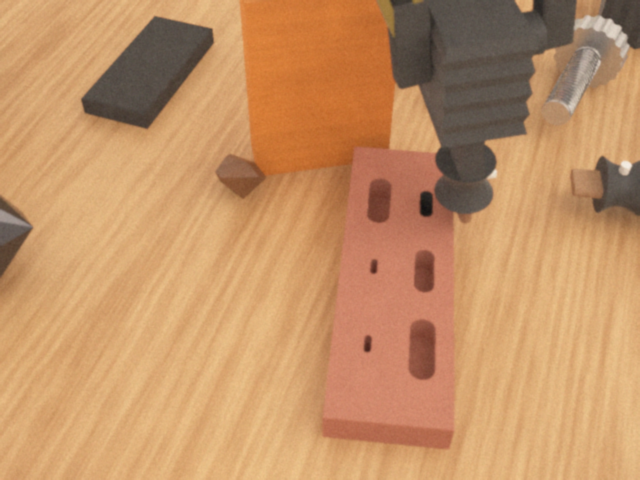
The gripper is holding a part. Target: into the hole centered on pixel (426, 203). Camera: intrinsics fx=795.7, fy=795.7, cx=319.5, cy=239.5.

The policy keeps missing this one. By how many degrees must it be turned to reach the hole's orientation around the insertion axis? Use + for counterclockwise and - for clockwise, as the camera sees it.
-14°
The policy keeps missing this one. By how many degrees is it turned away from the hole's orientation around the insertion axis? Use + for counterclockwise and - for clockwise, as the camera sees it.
14°
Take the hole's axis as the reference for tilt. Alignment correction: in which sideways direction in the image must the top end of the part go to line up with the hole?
Right
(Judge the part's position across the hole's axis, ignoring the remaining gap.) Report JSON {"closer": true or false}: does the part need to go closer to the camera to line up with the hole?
{"closer": false}
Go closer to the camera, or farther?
Farther.
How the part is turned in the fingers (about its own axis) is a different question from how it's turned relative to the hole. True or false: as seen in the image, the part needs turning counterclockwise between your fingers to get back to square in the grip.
True
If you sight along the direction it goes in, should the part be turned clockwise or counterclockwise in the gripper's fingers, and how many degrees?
Counterclockwise, 6 degrees
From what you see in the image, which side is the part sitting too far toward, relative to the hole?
The right
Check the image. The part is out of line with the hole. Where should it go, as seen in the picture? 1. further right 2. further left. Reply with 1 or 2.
2
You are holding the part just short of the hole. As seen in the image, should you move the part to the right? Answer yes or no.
No
